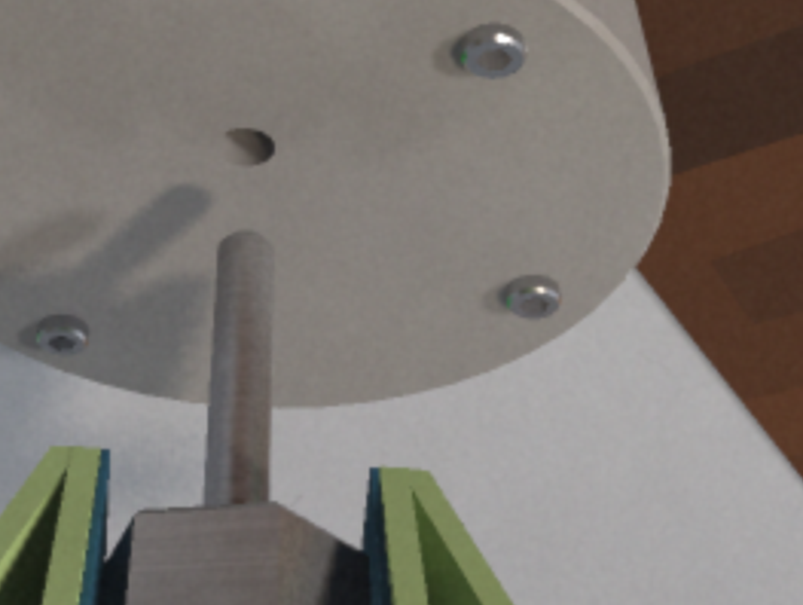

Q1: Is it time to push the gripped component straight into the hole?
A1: Yes. It's lined up and straight, so guide it straight in.

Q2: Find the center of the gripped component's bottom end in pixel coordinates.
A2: (246, 241)

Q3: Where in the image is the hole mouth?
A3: (245, 147)

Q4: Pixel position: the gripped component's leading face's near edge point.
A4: (247, 230)

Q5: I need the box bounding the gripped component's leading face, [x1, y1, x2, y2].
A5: [227, 230, 266, 253]

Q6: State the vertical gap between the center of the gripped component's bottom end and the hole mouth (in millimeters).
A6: 9.4

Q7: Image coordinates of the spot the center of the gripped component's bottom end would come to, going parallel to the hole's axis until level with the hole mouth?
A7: (250, 146)
